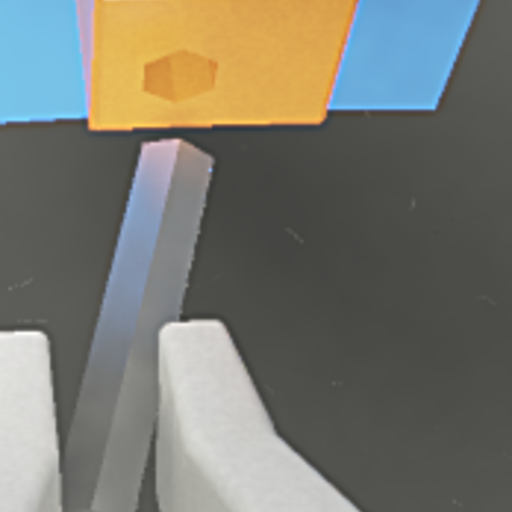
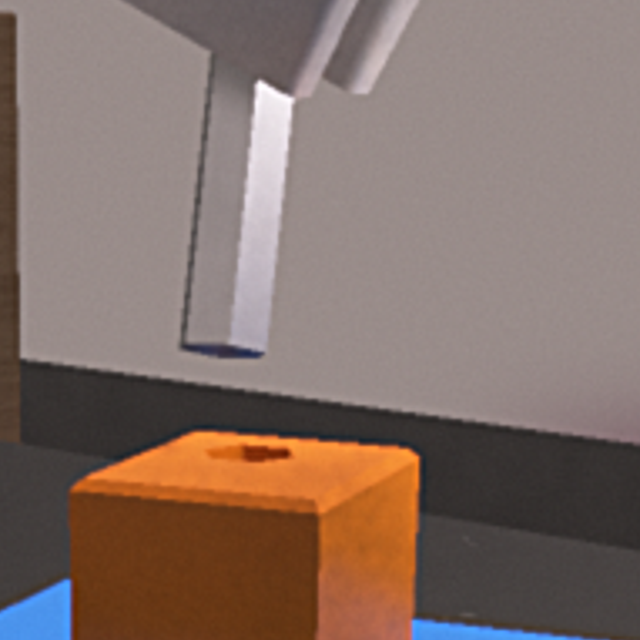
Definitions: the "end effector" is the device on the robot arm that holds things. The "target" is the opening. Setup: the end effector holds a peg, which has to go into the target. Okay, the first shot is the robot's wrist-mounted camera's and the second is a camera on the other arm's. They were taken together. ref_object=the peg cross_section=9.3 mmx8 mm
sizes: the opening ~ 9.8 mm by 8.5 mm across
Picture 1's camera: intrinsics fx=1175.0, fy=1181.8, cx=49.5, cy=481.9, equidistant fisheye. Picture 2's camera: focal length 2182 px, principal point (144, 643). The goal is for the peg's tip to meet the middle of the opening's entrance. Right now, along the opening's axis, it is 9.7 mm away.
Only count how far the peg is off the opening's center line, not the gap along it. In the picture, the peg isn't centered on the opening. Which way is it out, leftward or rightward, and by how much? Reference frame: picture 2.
Leftward, 3 mm

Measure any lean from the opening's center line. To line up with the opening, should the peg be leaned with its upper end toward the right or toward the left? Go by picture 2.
Its upper end should be leaned toward the left.

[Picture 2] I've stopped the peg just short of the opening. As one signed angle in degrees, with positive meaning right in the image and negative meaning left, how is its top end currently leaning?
5°

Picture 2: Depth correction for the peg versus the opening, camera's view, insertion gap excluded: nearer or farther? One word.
nearer

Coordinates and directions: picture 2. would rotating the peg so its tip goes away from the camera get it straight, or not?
yes

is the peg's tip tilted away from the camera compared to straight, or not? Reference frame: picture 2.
no

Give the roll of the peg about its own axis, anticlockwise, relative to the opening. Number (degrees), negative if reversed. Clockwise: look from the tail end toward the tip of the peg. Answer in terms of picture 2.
0
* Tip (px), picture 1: (176, 162)
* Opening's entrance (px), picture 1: (179, 76)
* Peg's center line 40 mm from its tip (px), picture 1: (98, 488)
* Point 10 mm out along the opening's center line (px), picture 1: (191, 145)
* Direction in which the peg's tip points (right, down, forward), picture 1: [0.24, -0.92, 0.32]
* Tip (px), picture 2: (222, 351)
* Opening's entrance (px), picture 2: (249, 453)
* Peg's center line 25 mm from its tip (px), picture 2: (248, 101)
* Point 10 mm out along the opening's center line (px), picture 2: (251, 352)
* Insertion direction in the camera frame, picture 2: [-0.01, 0.96, 0.27]
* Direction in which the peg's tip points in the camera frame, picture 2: [-0.11, 0.99, -0.02]
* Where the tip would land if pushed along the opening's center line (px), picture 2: (220, 448)
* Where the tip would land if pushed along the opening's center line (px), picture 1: (166, 96)
